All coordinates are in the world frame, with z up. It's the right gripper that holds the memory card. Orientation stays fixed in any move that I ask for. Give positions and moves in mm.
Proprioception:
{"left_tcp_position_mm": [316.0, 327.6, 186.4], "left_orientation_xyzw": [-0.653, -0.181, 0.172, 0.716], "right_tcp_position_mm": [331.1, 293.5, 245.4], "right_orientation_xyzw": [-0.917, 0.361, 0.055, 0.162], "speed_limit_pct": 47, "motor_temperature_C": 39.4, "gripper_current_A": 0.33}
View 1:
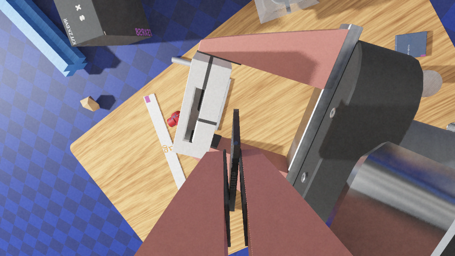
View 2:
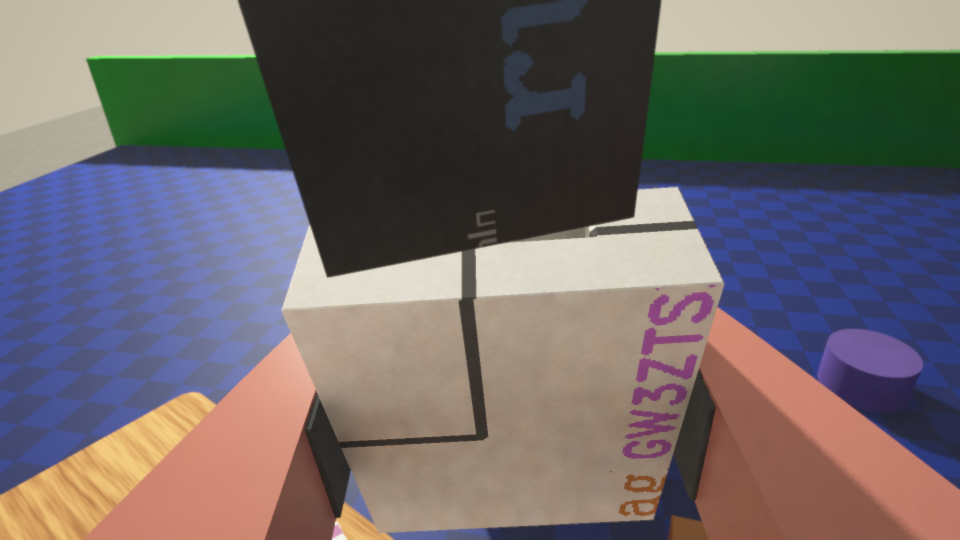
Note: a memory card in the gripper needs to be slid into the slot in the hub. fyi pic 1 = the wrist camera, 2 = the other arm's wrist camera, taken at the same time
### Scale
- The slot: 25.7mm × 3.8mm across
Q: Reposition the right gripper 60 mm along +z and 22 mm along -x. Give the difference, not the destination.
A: [-22.0, 0.0, 60.0]
